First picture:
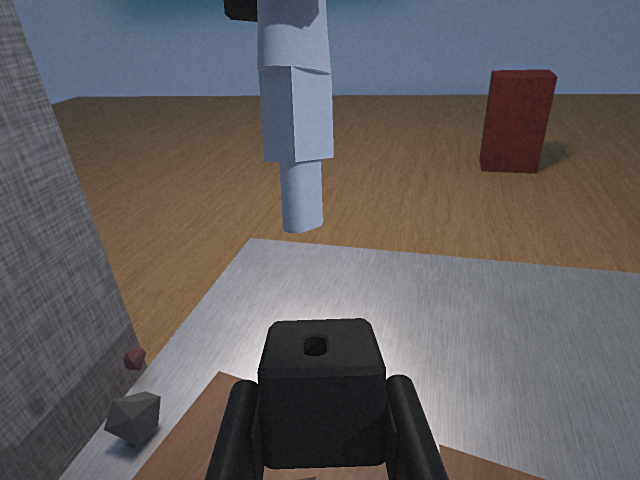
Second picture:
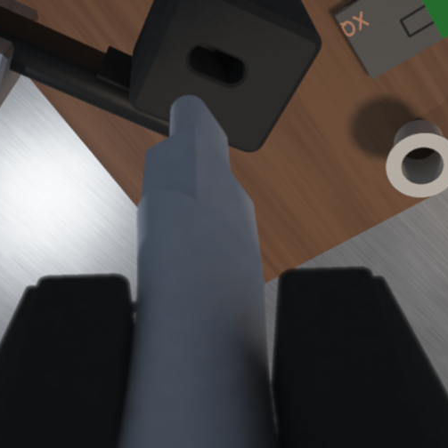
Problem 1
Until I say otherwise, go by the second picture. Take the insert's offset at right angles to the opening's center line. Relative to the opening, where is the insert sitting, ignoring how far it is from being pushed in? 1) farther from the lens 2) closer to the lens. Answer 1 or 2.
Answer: 2

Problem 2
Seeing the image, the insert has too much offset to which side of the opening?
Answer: The left

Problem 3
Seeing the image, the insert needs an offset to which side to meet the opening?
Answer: The right

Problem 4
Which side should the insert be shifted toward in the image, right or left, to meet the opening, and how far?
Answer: Right, 4 mm

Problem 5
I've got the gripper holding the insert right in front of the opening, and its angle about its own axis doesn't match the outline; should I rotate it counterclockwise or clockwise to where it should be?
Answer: Rotate it 32.2° counterclockwise.

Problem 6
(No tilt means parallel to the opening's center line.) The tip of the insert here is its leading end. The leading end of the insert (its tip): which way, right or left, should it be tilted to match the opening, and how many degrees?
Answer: Left, 1.9°

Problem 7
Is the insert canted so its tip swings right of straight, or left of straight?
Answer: Right

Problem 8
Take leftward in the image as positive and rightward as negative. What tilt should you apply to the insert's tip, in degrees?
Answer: 1.9°

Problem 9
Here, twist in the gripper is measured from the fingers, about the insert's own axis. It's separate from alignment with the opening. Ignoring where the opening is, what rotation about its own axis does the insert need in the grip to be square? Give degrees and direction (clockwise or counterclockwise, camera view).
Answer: 31.1° clockwise

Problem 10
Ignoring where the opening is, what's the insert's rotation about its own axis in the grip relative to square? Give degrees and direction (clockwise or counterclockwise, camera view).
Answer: 31.1° counterclockwise
